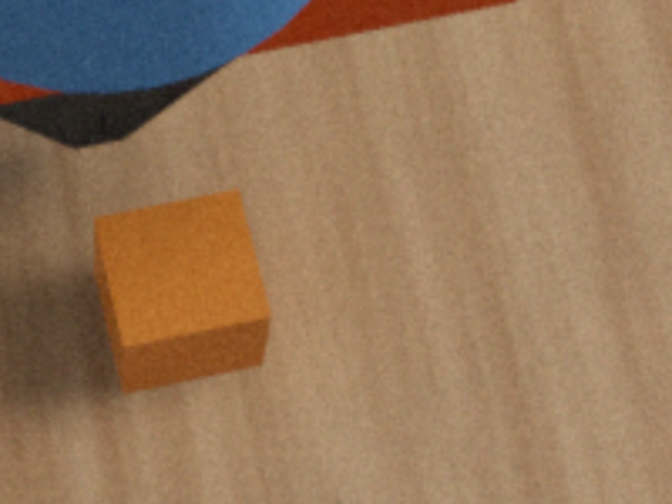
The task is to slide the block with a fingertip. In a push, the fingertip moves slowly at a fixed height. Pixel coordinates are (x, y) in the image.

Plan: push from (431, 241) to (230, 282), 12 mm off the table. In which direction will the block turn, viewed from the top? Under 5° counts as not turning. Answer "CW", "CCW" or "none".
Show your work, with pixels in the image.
In the image, it goes mostly left.
The center of mass is at (179, 293).
The push's line passes through the center of mass.
Pushing left, through the center of mass, slides it with almost no turn.
Answer: none
